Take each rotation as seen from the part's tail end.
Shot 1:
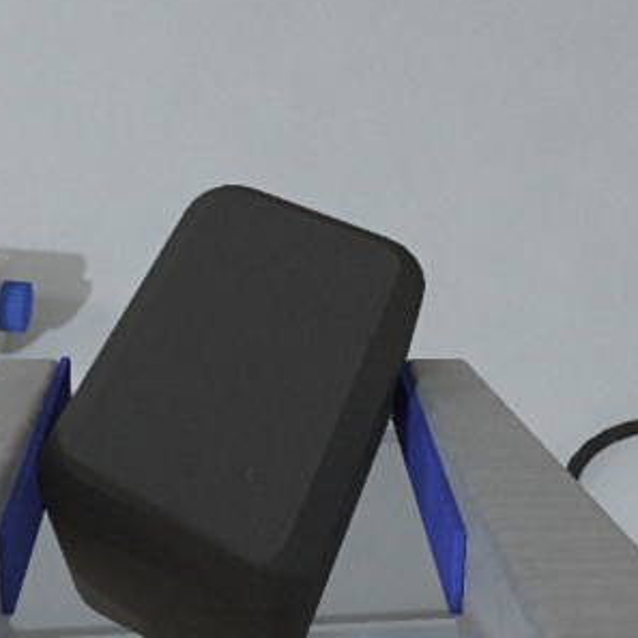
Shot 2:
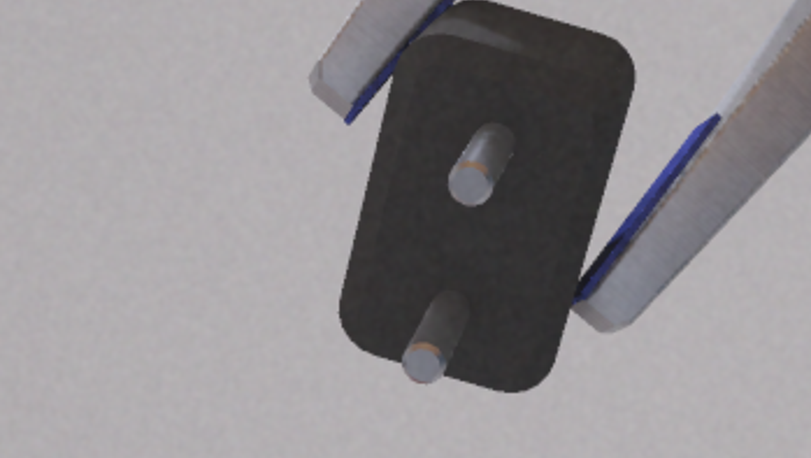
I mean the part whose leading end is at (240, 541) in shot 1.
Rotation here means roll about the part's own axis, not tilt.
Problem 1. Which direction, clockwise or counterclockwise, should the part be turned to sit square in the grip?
Counterclockwise
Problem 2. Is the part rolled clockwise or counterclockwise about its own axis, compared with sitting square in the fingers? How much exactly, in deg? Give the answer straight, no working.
25° clockwise
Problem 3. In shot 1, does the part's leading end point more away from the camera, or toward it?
Away
